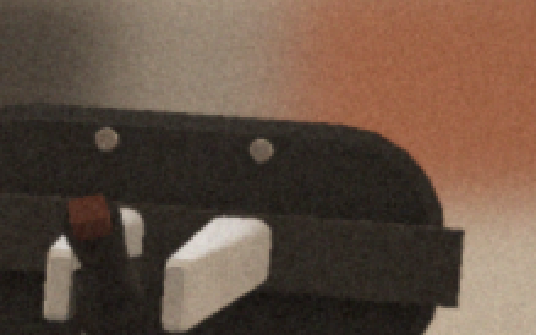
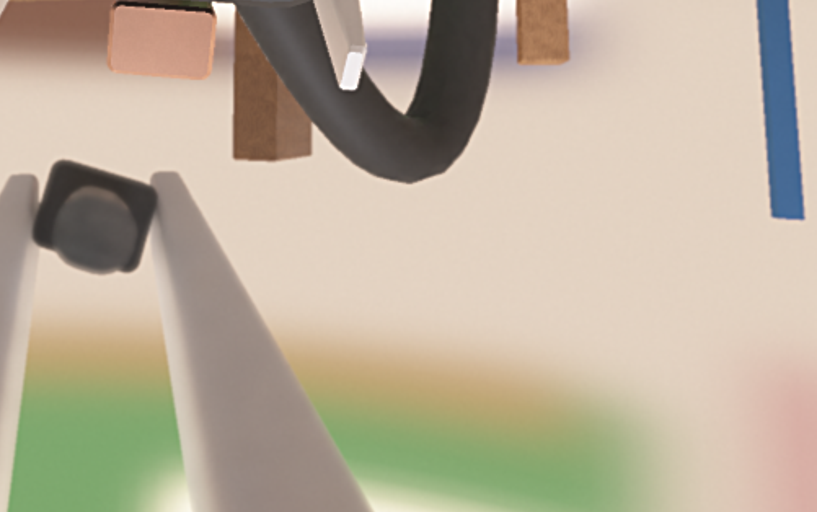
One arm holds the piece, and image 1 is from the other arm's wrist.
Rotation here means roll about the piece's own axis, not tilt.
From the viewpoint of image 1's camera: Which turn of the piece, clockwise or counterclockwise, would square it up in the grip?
clockwise
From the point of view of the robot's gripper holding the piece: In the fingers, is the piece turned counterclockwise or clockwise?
clockwise
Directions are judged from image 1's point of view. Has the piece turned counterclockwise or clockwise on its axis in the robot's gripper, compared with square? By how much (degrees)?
counterclockwise, 18 deg
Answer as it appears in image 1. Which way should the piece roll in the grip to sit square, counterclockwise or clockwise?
clockwise
